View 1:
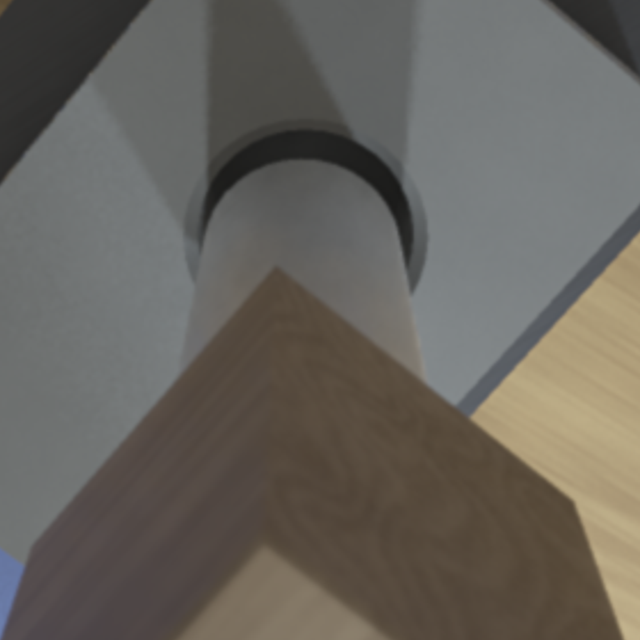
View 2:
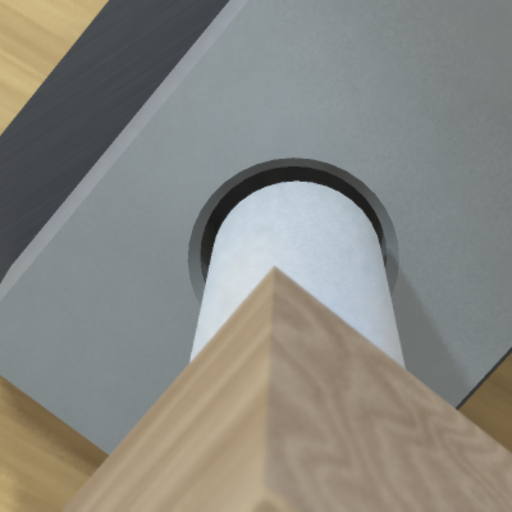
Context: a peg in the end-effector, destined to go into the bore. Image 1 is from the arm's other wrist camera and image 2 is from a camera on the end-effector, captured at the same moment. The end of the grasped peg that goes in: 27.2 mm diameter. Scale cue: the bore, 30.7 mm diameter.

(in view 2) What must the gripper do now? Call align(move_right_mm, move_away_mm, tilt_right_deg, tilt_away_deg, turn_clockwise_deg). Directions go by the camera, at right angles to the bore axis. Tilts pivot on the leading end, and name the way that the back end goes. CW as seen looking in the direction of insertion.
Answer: align(-0.5, 0.9, 1, 1, 0)
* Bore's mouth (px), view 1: [305, 238]
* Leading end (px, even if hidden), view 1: [301, 250]
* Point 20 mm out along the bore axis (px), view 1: [303, 284]
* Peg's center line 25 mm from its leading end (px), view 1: [301, 313]
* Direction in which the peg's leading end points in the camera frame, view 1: [0.00, -0.22, 0.98]
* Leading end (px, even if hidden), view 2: [296, 259]
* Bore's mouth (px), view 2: [293, 260]
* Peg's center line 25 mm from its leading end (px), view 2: [296, 313]
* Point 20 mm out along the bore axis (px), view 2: [295, 303]
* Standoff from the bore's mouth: 2.6 mm
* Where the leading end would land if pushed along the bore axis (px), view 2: [296, 254]
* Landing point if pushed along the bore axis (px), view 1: [302, 244]

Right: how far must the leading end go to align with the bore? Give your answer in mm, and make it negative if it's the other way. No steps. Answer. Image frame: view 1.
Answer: +0.5

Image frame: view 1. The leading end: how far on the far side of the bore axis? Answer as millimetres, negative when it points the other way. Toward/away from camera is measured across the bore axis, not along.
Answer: +0.9

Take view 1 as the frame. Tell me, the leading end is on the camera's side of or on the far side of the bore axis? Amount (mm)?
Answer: 0.9 mm to the far side
